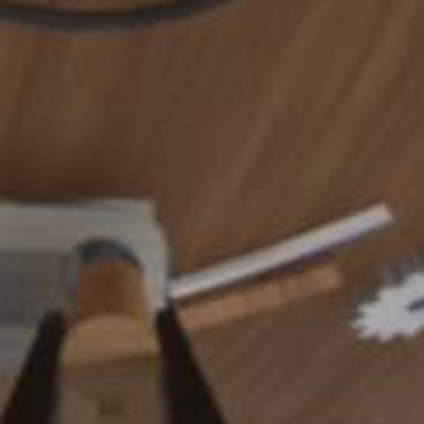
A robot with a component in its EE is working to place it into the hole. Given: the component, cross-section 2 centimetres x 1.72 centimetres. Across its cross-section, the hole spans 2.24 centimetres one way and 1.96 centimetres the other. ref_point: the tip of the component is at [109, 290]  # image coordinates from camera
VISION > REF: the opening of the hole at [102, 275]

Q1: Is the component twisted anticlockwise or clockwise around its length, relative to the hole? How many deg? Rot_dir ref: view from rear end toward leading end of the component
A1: Anticlockwise, 3°

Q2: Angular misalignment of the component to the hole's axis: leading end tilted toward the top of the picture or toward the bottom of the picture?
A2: Up

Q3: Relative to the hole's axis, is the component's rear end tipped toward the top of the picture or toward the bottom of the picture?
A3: Down

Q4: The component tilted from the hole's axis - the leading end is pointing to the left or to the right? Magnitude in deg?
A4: Right, 9°

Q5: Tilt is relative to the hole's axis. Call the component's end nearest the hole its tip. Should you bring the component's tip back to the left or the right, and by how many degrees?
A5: The left, 9°

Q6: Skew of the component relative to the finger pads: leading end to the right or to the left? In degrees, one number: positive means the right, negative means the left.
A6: 0

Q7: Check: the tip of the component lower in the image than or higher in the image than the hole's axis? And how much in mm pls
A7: Lower, 3 mm
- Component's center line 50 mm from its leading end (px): [110, 338]
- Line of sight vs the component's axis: 11°
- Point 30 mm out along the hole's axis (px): [122, 293]

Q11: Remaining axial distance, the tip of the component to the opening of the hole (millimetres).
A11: Hard to tell when looking along the axis: roughly 0 to 19 mm. A side view would settle it.
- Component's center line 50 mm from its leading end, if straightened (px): [150, 328]
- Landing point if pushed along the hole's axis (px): [105, 286]
